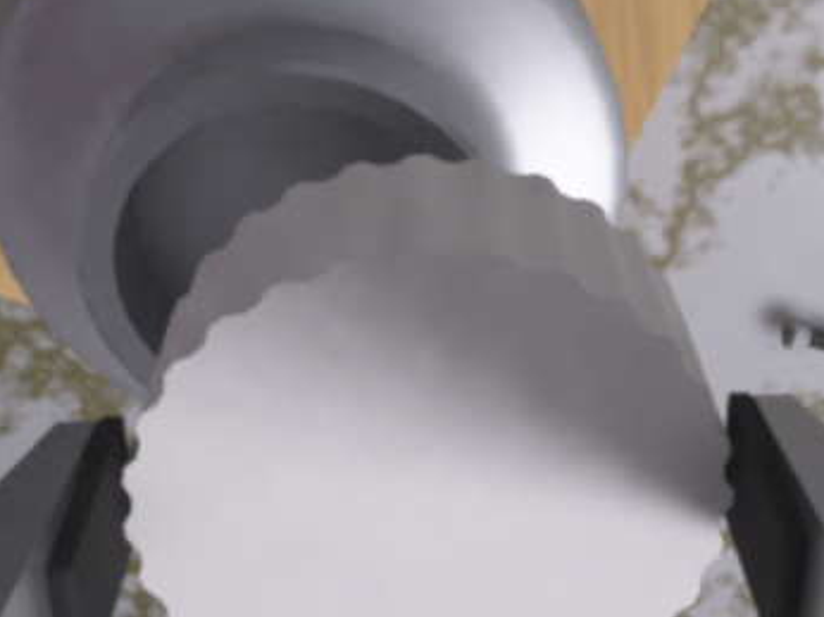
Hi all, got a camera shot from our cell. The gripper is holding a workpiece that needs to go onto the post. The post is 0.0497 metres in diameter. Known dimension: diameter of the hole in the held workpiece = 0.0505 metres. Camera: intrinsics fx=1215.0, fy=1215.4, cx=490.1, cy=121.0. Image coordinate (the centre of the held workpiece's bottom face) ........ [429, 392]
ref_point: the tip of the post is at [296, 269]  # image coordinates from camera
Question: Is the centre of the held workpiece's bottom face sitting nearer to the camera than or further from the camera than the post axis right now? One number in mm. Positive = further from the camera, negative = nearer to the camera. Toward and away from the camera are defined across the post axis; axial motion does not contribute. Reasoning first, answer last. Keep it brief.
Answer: Leading end at [429, 392], post at [296, 269]
Gap along the axis ≈ 15.0 mm
Pushed straight on, it lands at [427, 314]
Its miss has a component of 38.3 px further from the camera
Scale that way ≈ 7.48 px/mm
Offset = 38.3 / 7.48 = 5.1 mm
Final answer: 5.1

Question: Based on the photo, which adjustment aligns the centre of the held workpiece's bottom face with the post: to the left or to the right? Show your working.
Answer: Leading end at [429, 392], post at [296, 269]
Gap along the axis ≈ 15.0 mm
Pushed straight on, it lands at [427, 314]
Its miss has a component of 134.0 px to the right
Scale that way ≈ 8.76 px/mm
Offset = 134.0 / 8.76 = 15.3 mm
Final answer: Left

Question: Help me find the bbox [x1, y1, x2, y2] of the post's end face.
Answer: [82, 74, 505, 438]

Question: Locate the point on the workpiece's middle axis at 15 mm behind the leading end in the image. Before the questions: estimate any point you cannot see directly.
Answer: [432, 490]

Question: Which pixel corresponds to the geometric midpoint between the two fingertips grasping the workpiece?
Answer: [431, 456]

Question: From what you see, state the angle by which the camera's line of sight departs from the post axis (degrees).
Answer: 31°

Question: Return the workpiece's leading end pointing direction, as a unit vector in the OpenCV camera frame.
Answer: [-0.06, -0.40, 0.91]

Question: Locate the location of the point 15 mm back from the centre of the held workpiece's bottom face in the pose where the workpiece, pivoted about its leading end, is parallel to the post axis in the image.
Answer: [432, 490]

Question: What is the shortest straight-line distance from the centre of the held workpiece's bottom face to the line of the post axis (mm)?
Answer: 16.1 mm
